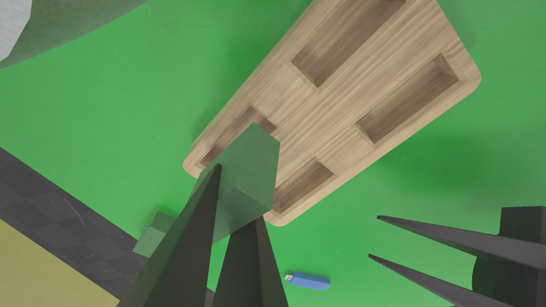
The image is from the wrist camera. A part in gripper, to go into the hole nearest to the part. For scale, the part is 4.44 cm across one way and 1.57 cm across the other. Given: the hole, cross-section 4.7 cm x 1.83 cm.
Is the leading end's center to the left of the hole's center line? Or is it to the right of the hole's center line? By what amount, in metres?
right, 0.0020 m

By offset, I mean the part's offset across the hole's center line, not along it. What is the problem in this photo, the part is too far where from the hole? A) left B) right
B

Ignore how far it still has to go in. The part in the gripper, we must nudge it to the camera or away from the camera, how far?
Away from the camera, 3.7 mm.

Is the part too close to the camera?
Yes.

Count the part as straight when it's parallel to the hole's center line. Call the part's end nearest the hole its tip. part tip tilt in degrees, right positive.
4

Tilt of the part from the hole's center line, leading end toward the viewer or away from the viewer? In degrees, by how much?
toward, 8°

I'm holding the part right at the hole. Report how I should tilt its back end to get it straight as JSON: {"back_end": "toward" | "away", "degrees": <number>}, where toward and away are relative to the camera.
{"back_end": "toward", "degrees": 8}

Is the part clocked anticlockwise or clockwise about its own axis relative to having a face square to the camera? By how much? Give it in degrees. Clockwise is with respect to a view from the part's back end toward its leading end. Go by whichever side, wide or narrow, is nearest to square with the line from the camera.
clockwise, 24°
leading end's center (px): [237, 158]
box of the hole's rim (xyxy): [198, 107, 277, 181]
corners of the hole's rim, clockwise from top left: [250, 107], [277, 129], [224, 181], [198, 164]
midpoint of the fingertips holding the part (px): [232, 178]
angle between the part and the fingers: 9°
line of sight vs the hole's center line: 33°
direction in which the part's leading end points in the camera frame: [0.11, -0.64, 0.76]
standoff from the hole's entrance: 0.0144 m
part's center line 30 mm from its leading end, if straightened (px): [228, 202]
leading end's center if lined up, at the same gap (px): [232, 163]
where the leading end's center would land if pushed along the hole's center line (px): [240, 142]
